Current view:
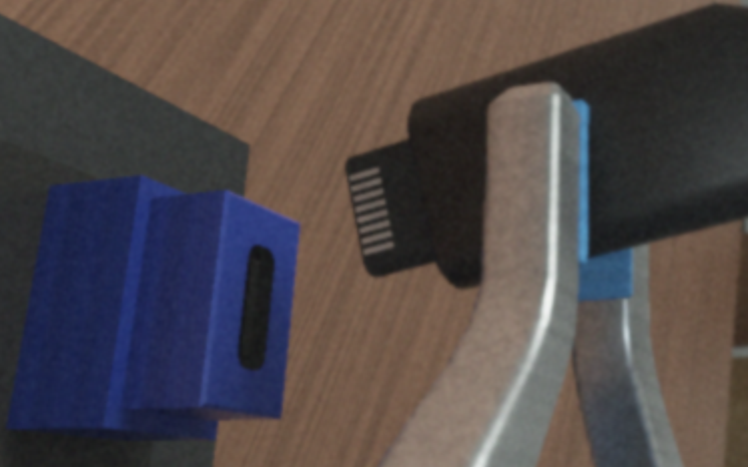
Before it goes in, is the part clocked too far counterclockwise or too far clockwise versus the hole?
counterclockwise
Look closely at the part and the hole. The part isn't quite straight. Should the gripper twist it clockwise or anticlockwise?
clockwise
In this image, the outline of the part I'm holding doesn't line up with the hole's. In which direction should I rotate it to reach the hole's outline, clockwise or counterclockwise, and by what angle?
Clockwise, 13°.
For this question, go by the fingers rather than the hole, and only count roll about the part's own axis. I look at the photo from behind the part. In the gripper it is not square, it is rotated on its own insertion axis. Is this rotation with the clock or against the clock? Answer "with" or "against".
against
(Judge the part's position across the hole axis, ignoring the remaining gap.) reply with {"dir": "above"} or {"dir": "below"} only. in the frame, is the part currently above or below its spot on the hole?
{"dir": "above"}
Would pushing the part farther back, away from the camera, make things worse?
Yes
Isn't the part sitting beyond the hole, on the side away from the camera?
Yes
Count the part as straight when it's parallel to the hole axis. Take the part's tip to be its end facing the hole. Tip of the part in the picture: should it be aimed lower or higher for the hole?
higher
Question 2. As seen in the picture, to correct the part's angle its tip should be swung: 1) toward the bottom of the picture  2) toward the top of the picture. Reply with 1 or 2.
2
